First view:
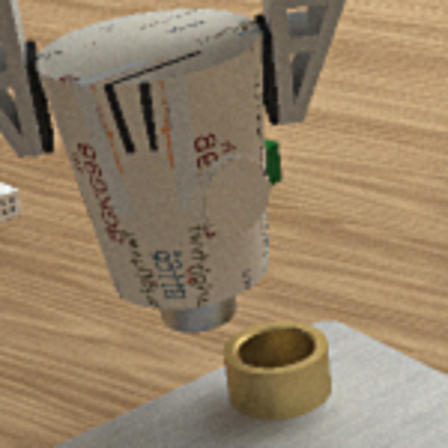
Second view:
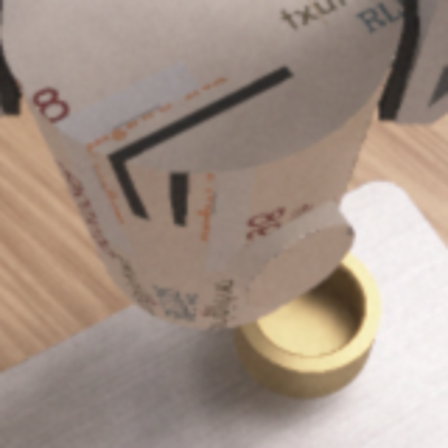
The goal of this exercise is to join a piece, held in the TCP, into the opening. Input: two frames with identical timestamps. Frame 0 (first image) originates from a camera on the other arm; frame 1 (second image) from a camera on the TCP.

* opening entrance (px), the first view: (275, 346)
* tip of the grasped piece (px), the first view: (199, 314)
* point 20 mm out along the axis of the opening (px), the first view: (265, 257)
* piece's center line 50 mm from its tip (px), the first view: (153, 70)
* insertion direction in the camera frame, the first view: [0.06, 0.84, 0.54]
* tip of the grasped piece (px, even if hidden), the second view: (213, 258)
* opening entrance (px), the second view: (308, 303)
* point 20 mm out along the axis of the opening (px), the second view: (322, 236)
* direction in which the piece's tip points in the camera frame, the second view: [0.00, 0.43, 0.90]
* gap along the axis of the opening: 8.1 mm
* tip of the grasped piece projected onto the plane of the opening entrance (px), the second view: (212, 285)
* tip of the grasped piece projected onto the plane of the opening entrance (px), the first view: (205, 350)
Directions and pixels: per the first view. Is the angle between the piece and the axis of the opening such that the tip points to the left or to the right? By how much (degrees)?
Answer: right, 2 degrees
